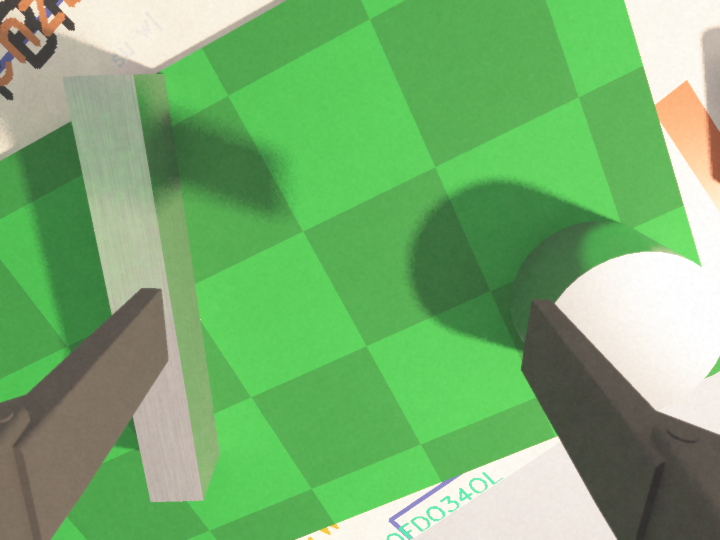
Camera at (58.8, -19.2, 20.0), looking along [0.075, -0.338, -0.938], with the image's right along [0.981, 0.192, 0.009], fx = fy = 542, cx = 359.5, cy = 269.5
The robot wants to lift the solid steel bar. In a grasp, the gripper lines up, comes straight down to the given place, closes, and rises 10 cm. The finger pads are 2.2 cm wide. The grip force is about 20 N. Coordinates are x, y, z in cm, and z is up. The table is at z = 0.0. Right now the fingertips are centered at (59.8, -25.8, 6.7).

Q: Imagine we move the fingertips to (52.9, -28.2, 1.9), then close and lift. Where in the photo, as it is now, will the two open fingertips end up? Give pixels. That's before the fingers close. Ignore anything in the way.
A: (9, 293) and (283, 301)

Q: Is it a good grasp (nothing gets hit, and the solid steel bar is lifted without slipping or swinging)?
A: Yes

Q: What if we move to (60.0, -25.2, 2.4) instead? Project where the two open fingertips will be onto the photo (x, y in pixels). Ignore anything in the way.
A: (212, 254) and (496, 263)

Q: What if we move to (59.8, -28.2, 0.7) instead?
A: (211, 311) and (462, 318)

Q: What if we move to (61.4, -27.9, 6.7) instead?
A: (213, 399) and (554, 408)

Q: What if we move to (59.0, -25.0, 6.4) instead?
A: (138, 289) and (499, 299)

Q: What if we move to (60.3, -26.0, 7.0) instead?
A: (177, 338) and (542, 348)

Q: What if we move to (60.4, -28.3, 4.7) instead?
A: (197, 367) and (500, 375)
